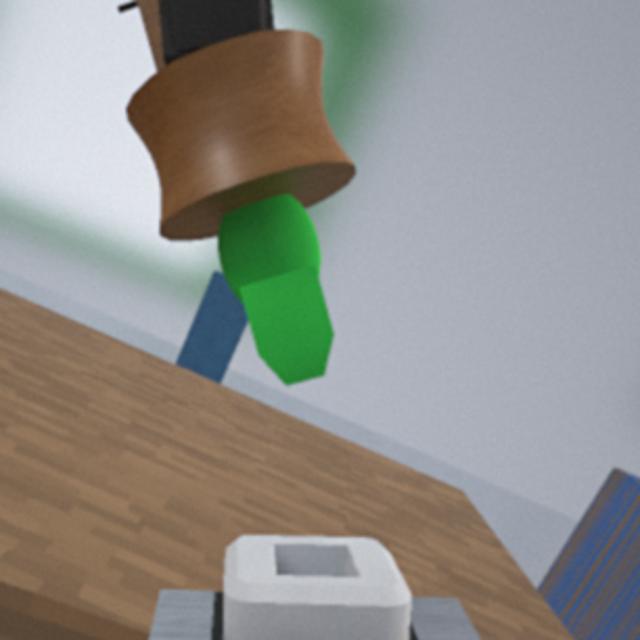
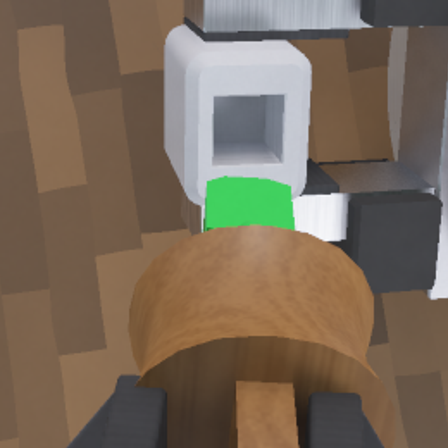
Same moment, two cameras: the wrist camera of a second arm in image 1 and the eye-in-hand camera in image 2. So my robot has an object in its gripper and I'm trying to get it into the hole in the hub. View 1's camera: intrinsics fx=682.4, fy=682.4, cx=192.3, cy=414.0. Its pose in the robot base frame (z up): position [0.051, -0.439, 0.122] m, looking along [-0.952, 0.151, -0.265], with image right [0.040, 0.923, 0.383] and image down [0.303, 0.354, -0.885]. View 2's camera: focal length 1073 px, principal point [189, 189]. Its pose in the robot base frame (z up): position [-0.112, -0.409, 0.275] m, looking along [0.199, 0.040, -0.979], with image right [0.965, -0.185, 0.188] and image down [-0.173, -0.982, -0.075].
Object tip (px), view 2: [243, 194]
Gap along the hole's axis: 30.9 mm
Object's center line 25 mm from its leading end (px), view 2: [248, 292]
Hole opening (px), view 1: [313, 558]
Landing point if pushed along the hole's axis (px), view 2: [210, 141]
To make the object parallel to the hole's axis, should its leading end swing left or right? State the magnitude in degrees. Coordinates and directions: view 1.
17.1° left
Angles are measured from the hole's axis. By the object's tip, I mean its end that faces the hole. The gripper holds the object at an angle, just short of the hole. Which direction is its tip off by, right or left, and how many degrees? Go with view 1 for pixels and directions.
Right, 17.1 degrees
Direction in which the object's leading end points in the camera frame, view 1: [0.27, 0.96, 0.03]
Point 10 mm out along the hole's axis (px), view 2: [259, 145]
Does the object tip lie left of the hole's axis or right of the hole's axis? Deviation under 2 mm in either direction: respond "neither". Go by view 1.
Left
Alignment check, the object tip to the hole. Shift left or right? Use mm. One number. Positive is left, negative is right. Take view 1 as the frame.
-2.7
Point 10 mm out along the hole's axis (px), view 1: [315, 505]
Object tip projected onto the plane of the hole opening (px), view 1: [299, 541]
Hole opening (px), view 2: [248, 130]
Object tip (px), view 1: [304, 380]
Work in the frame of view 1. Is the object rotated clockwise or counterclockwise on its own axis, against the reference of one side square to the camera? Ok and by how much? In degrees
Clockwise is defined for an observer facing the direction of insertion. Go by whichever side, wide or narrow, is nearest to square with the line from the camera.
2.2° counterclockwise
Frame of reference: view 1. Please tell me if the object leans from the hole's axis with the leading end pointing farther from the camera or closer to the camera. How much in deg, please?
8.0° closer
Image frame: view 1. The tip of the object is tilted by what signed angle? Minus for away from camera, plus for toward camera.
+8.0°
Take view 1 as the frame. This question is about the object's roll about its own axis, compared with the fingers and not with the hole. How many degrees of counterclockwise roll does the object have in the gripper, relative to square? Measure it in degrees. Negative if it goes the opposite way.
-2.8
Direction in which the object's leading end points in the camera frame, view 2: [0.01, -0.58, 0.82]
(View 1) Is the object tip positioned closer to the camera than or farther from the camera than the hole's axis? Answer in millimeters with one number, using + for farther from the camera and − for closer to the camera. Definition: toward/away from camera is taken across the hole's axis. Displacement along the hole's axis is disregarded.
7.1
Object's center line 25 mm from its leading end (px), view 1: [267, 246]
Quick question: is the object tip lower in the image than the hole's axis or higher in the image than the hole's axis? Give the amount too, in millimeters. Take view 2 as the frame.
1.9 mm lower
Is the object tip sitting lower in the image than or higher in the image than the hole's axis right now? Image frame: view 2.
Lower
